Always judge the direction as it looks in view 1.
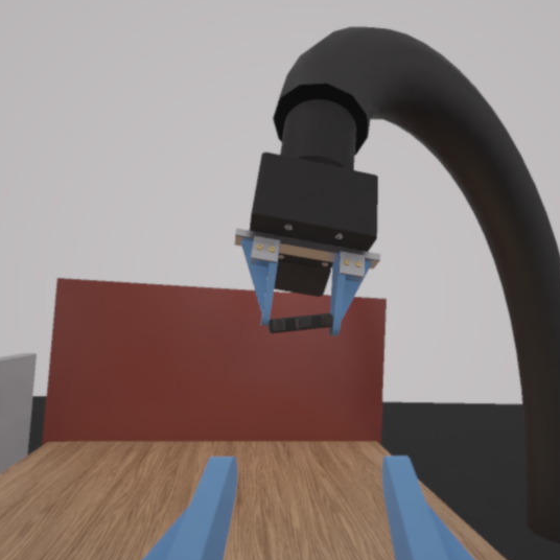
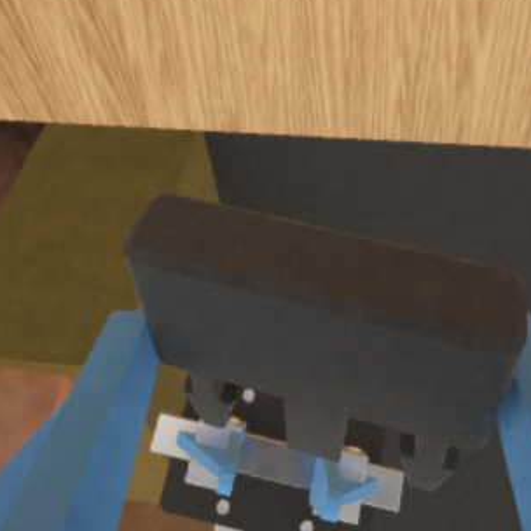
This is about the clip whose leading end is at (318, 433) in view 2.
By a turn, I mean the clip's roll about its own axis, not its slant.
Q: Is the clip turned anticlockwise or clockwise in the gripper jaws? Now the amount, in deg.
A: anticlockwise, 14.5°

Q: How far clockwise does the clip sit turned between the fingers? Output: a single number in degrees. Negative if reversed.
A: -14.5
